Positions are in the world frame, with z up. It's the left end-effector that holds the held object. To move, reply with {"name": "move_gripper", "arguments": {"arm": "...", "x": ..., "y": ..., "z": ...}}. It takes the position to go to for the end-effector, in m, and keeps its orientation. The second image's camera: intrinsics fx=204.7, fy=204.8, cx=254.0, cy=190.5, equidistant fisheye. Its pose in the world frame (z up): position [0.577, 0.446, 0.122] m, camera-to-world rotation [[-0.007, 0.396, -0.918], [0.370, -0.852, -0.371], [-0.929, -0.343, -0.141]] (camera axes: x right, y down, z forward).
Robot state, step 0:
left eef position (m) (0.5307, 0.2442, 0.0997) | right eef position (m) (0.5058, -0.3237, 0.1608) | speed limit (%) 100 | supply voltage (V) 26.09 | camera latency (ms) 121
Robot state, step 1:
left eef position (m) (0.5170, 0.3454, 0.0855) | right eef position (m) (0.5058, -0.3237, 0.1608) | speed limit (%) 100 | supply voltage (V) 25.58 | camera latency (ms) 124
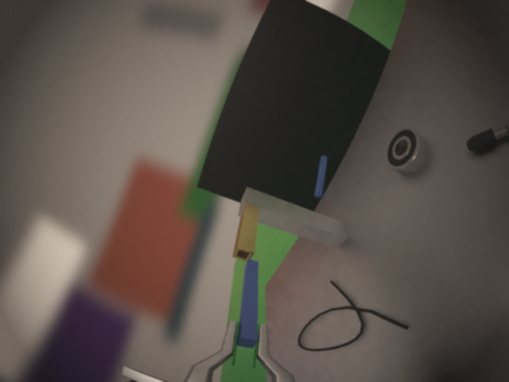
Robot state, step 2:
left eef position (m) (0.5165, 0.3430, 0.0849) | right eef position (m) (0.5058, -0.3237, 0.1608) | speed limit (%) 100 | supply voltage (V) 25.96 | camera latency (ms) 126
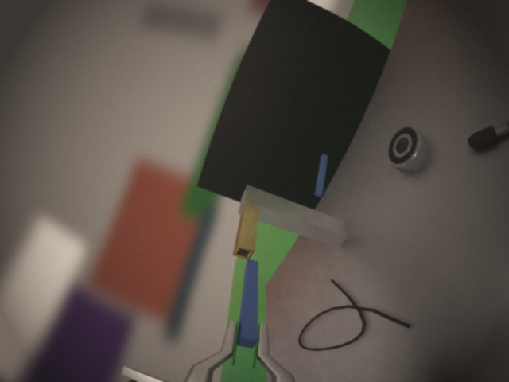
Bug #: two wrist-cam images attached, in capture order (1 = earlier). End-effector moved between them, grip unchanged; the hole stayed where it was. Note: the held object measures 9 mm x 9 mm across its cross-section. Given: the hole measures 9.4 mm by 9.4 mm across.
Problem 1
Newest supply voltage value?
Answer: 25.96 V
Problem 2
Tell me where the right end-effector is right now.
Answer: (0.5058, -0.3237, 0.1608)
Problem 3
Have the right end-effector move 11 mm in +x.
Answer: {"name": "move_gripper", "arguments": {"arm": "right", "x": 0.5168, "y": -0.3237, "z": 0.1608}}
